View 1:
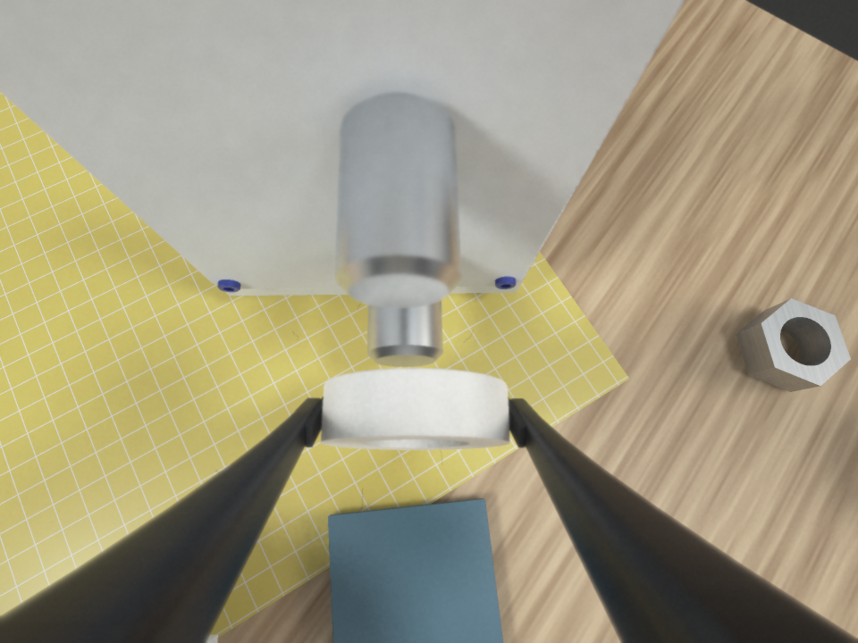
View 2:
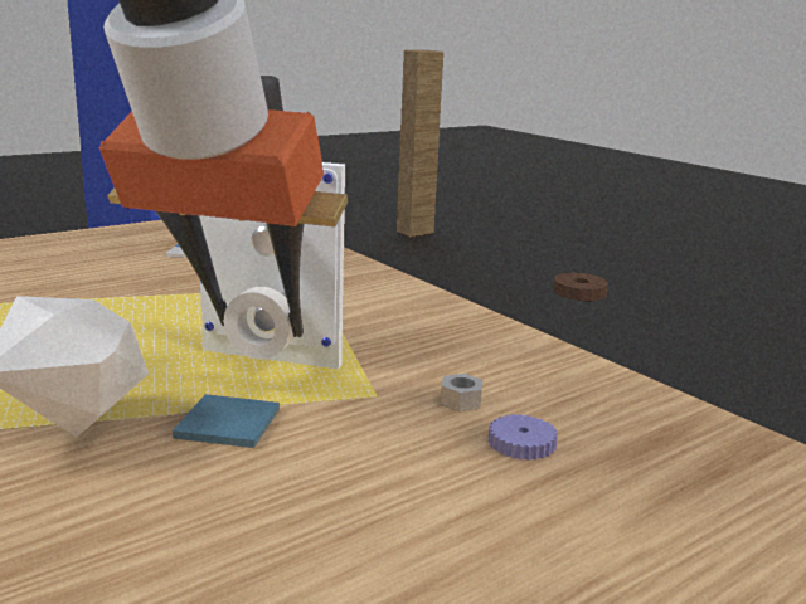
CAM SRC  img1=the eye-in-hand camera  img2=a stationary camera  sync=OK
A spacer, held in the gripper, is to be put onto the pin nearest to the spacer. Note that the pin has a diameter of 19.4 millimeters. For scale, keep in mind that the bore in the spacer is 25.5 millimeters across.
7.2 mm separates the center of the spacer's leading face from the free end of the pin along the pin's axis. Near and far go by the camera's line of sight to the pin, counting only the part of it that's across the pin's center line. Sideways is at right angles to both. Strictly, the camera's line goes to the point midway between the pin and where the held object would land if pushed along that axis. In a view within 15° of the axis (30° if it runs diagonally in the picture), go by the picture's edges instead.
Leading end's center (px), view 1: (416, 387)
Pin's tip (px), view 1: (405, 361)
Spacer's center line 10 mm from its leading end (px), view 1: (415, 429)
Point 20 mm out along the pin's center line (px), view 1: (405, 442)
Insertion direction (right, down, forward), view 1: [-0.02, -0.96, 0.28]
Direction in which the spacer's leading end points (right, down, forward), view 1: [0.00, -0.95, 0.31]
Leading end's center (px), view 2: (264, 319)
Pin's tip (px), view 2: (265, 319)
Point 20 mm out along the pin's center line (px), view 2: (253, 330)
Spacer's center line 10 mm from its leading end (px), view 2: (258, 324)
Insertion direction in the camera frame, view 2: [0.24, -0.32, 0.92]
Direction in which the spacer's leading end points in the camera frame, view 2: [0.25, -0.29, 0.92]
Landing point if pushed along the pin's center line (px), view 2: (269, 315)
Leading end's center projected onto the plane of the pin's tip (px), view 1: (415, 358)
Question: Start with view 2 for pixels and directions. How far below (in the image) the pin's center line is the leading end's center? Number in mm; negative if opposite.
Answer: -0.4
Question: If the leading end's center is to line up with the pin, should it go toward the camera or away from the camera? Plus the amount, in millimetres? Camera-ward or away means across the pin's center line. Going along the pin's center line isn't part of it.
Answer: Away, 4.1 mm
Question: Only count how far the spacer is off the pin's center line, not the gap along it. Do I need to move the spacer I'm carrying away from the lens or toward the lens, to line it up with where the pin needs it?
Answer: I need to move it away from the lens.
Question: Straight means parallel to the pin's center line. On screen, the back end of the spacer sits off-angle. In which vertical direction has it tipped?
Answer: Up
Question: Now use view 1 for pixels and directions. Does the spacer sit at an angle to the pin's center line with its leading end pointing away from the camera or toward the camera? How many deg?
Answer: Away, 2 degrees
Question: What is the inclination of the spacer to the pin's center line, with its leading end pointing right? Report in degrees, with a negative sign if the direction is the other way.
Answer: 1
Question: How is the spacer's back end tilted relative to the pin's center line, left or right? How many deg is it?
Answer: Left, 1 degree
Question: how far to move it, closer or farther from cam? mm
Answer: farther, 3.2 mm
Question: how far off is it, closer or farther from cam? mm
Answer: closer, 3.2 mm
